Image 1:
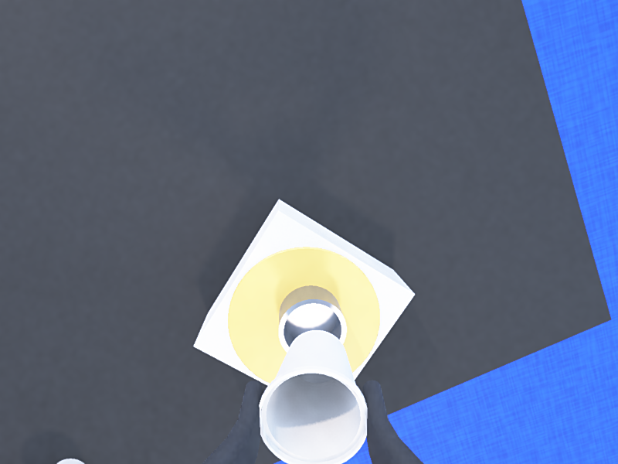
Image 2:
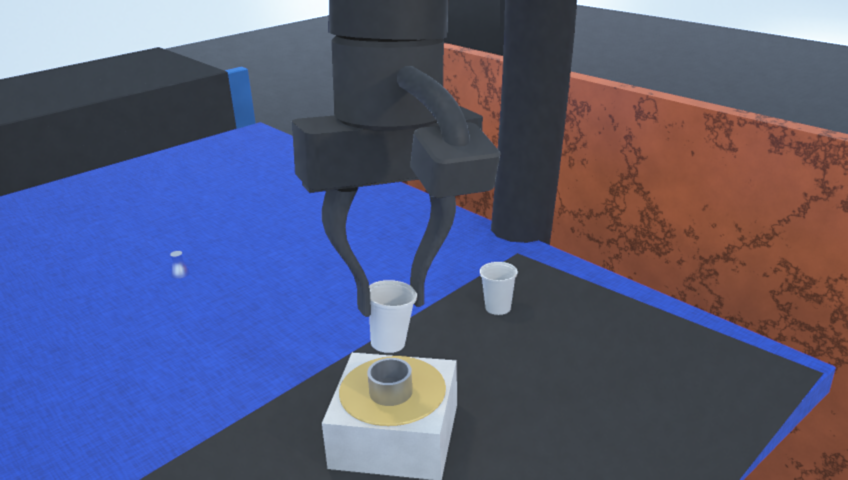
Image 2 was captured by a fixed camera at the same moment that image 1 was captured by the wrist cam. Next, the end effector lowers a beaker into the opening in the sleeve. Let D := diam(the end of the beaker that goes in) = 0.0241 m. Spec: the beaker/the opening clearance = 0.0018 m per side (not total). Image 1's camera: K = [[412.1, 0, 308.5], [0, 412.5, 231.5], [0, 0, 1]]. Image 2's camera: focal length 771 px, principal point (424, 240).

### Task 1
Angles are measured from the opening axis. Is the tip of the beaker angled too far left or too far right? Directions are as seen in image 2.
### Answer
Too far left
